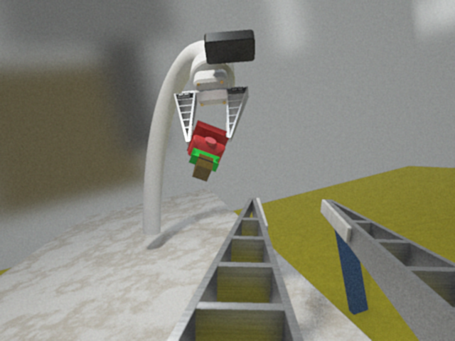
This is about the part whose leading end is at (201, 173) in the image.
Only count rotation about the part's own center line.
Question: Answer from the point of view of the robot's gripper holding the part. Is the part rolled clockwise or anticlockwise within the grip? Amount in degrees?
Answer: 28° anticlockwise

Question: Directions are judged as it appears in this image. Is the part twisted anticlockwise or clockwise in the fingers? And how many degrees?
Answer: 28° clockwise

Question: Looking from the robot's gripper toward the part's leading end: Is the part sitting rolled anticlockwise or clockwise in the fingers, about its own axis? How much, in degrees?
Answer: 28° anticlockwise
